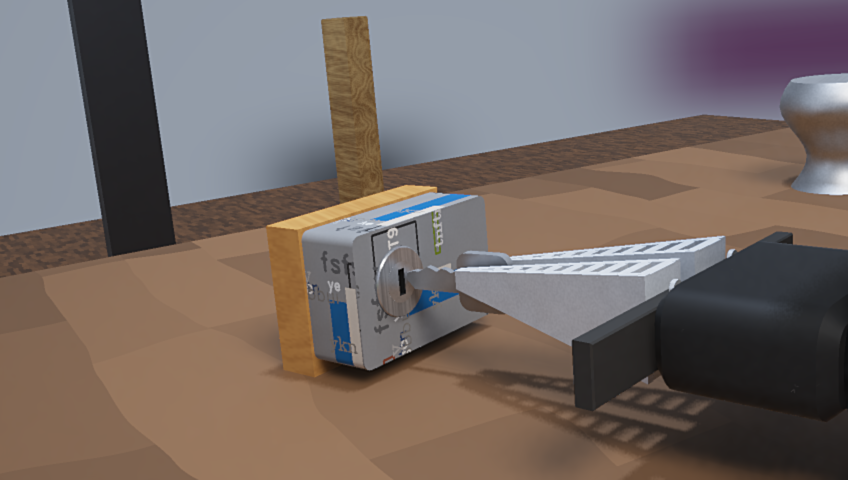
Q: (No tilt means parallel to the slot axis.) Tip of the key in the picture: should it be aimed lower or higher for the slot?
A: higher

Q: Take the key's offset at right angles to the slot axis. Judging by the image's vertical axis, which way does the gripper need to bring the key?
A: Down

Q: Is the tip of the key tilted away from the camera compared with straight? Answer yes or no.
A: no

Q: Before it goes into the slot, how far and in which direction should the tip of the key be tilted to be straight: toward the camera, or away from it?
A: 4° away from the camera

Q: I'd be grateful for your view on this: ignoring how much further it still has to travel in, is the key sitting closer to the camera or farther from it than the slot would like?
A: farther

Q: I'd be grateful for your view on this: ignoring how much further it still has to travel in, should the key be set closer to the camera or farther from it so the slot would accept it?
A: closer
